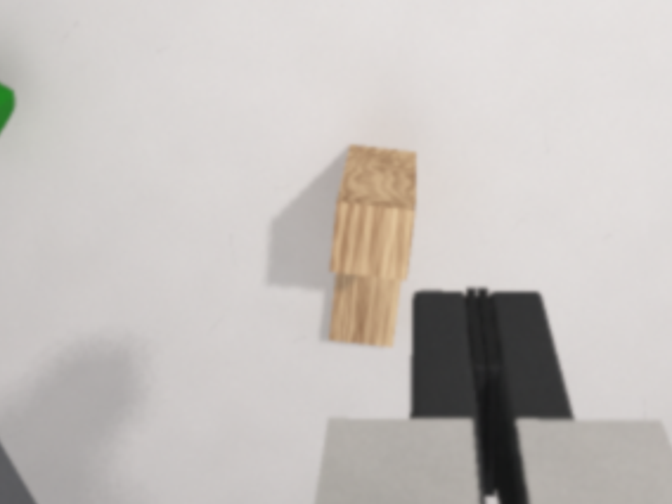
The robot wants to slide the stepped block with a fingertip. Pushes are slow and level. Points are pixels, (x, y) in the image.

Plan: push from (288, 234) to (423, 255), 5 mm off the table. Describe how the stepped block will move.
It slides, and turns counterclockwise by about 65° (seen from above).
